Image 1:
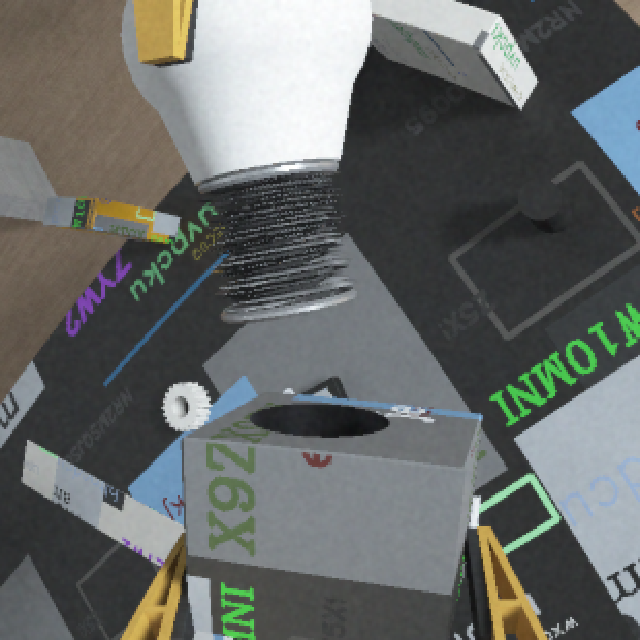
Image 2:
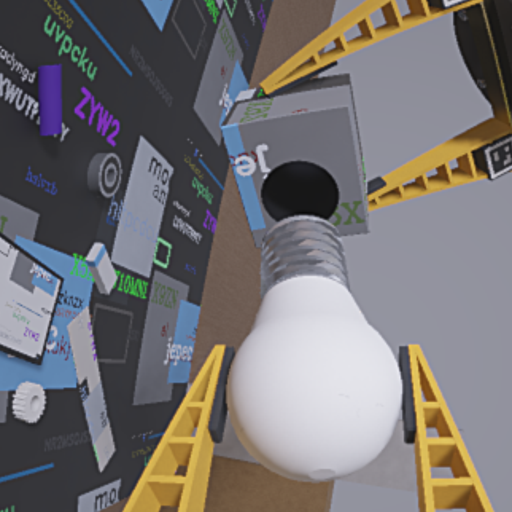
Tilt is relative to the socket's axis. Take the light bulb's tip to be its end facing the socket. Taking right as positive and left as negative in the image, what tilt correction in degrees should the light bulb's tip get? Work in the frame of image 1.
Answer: -11°
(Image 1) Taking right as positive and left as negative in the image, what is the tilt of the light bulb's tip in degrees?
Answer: 11°
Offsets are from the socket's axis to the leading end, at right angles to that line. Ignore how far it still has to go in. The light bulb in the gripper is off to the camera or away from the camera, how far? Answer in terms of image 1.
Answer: Away from the camera, 1.2 mm.
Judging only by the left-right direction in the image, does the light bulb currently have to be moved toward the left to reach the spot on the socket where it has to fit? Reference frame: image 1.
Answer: No
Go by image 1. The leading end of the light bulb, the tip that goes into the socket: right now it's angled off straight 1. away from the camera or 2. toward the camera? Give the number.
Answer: 1
